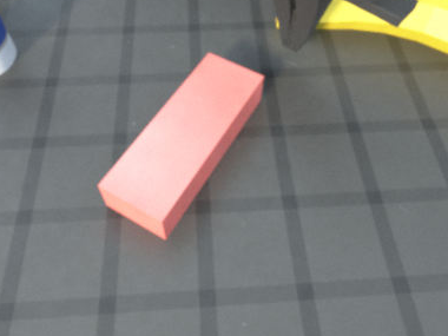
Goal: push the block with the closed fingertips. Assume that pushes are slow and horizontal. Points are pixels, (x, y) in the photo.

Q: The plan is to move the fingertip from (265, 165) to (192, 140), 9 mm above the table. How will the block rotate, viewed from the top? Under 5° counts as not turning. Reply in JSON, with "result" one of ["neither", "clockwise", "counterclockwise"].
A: {"result": "neither"}
